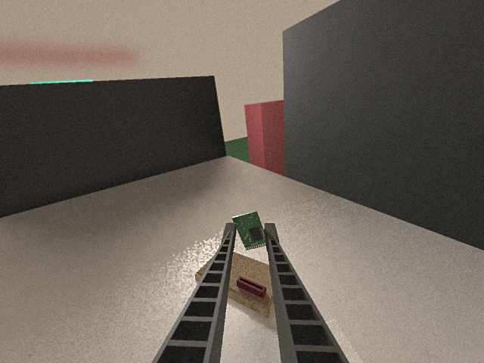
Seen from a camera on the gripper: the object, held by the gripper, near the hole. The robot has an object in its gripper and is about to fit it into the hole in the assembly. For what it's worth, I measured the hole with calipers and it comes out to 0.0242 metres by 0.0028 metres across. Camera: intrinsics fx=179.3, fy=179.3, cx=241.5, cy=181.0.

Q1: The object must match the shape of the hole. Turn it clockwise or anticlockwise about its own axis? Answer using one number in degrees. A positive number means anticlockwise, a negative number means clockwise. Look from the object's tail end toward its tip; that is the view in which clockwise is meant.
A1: -28

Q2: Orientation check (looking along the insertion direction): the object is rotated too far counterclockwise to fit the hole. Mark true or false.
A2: True

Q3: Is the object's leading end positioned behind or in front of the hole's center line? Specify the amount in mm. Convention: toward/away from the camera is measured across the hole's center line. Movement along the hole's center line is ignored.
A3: Behind, 13.8 mm

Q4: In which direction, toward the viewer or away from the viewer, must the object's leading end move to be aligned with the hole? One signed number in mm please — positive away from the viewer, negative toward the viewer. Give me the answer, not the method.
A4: -13.8

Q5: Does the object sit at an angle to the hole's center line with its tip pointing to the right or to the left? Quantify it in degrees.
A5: Right, 16 deg

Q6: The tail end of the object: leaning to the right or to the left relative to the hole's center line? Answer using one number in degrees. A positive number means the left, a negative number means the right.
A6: 16

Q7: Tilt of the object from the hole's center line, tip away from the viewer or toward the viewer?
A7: Away

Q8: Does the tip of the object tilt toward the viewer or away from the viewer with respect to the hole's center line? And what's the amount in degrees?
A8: Away, 8 deg
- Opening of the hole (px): (250,283)
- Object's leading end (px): (257,247)
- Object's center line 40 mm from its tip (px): (244,214)
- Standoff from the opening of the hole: 29.7 mm
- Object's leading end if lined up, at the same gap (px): (249,257)
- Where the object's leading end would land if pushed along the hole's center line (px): (258,272)
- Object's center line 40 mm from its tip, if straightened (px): (256,210)
